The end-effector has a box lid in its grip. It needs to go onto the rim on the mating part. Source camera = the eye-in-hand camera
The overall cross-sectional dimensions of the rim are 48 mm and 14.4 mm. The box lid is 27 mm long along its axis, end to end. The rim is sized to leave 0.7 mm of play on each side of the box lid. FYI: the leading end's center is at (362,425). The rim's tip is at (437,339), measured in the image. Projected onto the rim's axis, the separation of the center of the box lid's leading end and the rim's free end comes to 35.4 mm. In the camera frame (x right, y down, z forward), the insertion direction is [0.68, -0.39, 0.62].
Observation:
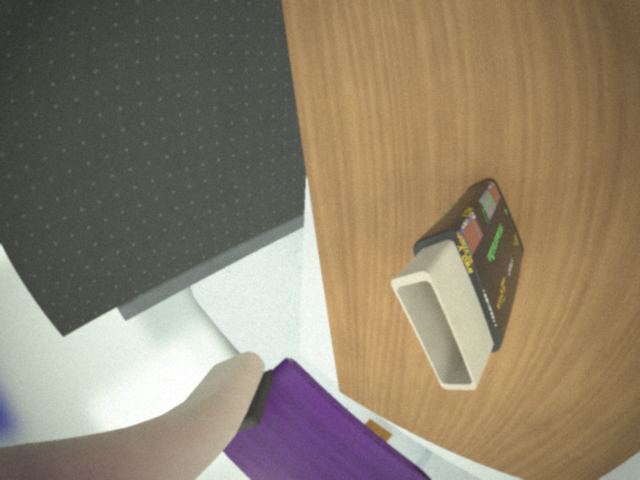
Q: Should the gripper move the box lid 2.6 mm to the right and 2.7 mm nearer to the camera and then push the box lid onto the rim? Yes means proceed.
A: No. Tilt the box lid's back end 5° to the right and 23° nearer to the camera, pivoting on its leading end. Roll it 27° clockwise, as seen from its back end. Then make that move, and guide it straight on.
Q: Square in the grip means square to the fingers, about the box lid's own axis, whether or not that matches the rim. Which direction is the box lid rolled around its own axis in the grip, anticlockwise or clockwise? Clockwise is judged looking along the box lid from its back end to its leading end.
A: Anticlockwise
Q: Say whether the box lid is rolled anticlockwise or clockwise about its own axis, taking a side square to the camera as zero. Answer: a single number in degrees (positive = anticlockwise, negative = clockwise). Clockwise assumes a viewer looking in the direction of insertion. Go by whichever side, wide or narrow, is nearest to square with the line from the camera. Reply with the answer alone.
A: -15
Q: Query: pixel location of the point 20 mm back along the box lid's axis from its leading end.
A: (305,475)
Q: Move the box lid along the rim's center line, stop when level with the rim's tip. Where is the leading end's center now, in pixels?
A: (428,340)
